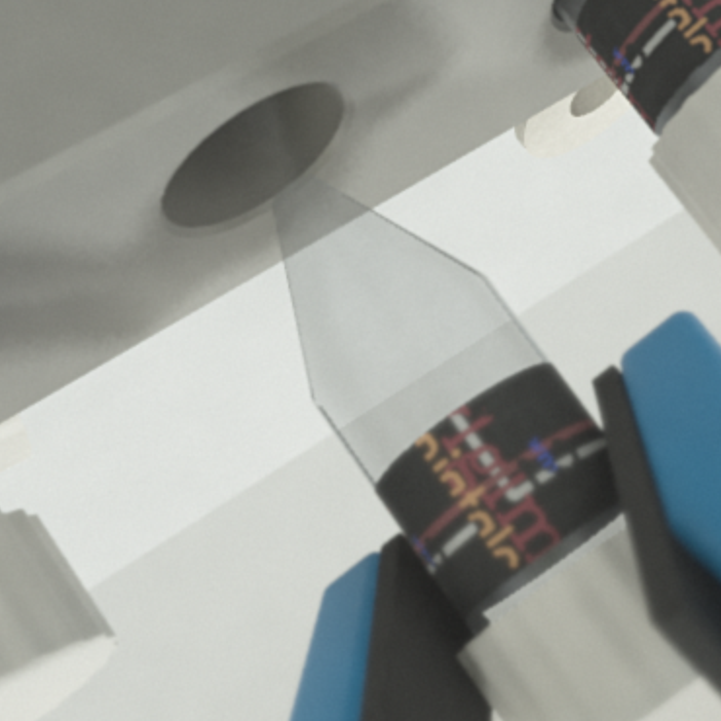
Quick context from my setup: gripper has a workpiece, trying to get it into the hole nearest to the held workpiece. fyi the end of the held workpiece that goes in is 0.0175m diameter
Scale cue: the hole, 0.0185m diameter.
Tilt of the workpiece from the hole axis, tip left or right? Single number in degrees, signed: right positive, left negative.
+0.2

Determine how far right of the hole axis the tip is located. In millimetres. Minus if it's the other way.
+0.9

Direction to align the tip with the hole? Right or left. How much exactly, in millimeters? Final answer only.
left, 0.9 mm

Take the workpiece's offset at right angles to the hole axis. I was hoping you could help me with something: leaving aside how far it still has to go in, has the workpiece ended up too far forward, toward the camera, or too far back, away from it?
forward

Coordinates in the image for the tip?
(294, 192)

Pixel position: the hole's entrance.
(259, 163)

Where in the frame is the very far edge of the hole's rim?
(284, 197)

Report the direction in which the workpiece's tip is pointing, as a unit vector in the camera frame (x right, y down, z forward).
[-0.58, -0.80, 0.17]

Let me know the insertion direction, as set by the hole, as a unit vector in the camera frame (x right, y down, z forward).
[-0.58, -0.80, 0.17]

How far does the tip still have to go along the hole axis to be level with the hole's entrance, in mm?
5.3 mm

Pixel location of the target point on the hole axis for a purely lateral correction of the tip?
(293, 210)

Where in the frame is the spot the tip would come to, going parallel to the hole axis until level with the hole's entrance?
(259, 144)
